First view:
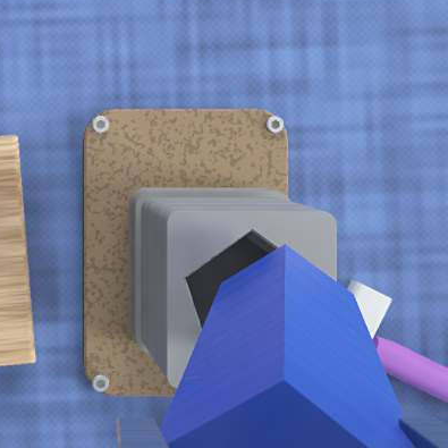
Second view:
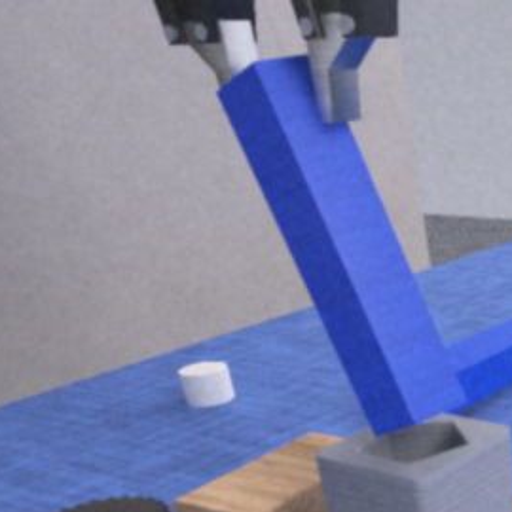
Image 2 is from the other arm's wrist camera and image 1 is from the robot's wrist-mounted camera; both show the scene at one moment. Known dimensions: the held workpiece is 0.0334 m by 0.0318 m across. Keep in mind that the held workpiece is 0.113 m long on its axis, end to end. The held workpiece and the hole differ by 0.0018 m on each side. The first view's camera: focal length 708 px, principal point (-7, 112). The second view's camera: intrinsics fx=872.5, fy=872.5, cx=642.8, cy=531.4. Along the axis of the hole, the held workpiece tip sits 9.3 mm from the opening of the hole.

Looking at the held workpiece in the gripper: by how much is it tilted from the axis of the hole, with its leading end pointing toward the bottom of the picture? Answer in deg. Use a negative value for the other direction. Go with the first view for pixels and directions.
+1

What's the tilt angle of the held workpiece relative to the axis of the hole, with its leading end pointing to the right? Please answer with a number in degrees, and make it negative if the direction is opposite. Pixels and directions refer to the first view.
+22

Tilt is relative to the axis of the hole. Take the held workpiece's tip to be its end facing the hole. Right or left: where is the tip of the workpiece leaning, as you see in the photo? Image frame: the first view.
right

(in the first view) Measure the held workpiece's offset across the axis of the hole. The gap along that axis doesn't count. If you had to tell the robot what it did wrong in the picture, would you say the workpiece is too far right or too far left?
I'd say it's too far right.

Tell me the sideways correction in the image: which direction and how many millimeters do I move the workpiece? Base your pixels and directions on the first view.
Left, 5.7 mm

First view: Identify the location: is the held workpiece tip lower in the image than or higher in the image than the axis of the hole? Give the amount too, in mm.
0.2 mm higher

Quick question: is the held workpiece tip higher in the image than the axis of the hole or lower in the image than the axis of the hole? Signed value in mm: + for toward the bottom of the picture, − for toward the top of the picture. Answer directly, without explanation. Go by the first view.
-0.2

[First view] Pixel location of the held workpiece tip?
(285, 308)

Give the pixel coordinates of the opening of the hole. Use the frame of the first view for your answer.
(251, 300)

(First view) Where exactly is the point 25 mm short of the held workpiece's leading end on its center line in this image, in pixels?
(285, 333)

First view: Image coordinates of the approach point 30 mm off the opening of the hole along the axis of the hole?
(297, 332)

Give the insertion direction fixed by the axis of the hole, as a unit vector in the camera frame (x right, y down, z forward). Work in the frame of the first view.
[0.00, 0.00, 1.00]

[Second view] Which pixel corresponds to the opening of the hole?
(414, 440)

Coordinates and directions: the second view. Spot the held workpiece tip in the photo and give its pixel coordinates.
(424, 417)

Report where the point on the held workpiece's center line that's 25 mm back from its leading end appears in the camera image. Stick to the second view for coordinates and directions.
(393, 348)

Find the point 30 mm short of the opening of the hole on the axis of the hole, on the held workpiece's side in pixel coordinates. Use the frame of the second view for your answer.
(401, 357)

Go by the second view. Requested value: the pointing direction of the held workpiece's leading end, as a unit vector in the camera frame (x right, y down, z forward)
[0.35, 0.90, 0.27]

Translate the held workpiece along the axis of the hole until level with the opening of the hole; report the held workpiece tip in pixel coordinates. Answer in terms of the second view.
(427, 442)

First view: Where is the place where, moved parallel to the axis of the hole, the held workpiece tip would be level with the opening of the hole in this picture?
(271, 299)

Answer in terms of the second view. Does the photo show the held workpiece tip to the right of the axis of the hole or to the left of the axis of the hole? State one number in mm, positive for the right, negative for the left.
+4.2
